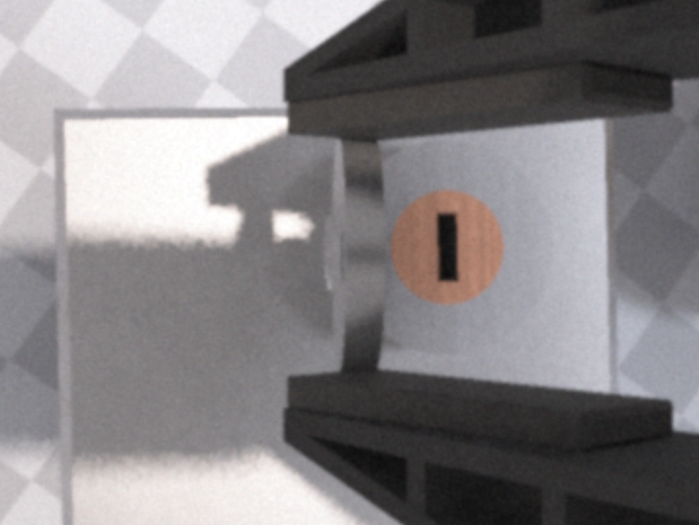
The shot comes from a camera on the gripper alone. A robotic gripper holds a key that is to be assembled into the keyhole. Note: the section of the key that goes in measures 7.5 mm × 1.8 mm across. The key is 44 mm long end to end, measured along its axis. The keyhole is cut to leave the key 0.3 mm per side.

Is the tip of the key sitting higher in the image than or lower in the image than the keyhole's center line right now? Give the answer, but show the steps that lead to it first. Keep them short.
Tip at (332, 253), keyhole at (447, 247)
Gap along the axis ≈ 10.9 mm
Pushed straight in, it lands at (327, 253)
Its miss has a component of 6.3 px down in the image
Scale that way ≈ 8.54 px/mm
Offset = 6.3 / 8.54 = 0.7 mm
Answer: Lower
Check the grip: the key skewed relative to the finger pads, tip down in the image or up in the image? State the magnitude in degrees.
0°
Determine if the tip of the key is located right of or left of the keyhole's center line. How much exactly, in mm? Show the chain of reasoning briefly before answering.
Tip at (332, 253), keyhole at (447, 247)
Gap along the axis ≈ 10.9 mm
Pushed straight in, it lands at (327, 253)
Its miss has a component of 119.9 px left
Scale that way ≈ 8.49 px/mm
Offset = 119.9 / 8.49 = 14.1 mm
Answer: Left, 14.1 mm
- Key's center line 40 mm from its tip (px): (361, 255)
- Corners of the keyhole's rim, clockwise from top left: (436, 212), (457, 212), (458, 281), (437, 282)
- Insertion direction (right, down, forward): [-0.12, 0.00, 0.99]
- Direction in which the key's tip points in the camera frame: [-0.12, 0.00, 0.99]
